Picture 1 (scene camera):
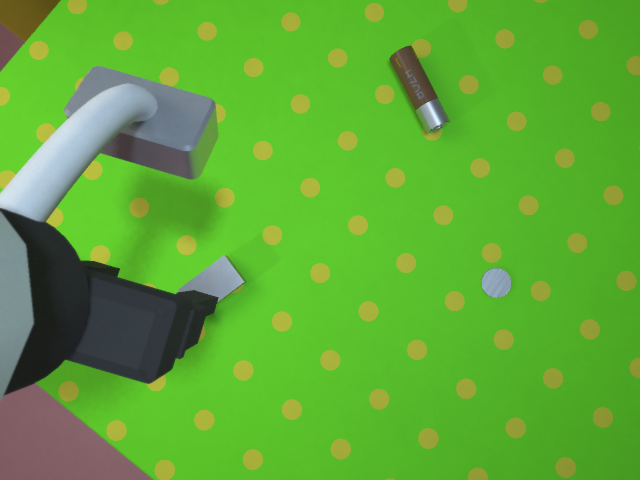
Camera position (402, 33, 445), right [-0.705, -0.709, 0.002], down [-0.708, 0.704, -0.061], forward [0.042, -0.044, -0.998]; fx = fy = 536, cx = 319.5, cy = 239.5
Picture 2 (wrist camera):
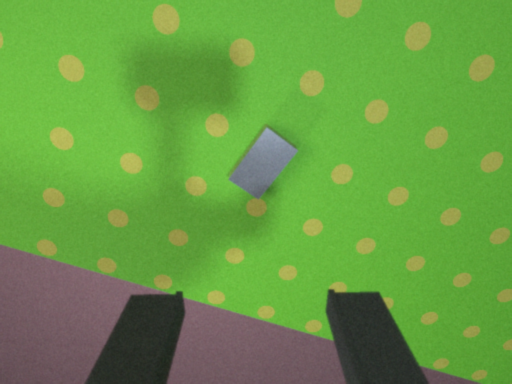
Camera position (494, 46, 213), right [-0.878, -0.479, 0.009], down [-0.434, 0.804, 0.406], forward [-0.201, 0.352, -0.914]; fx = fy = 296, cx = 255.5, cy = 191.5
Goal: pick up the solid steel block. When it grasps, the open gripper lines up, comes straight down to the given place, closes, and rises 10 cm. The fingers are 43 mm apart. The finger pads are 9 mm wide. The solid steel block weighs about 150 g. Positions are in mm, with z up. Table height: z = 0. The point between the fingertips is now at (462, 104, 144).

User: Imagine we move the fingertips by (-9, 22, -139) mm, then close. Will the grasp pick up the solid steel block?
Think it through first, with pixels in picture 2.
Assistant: Open fingertips: (222, 189) and (278, 189)
Their height above the table: 5 mm
Way in: clear.
The fingers overlap it by 10 mm from their tips.
They meet a corner or a slope.
That's too steep for friction to hold.
Answer: No.
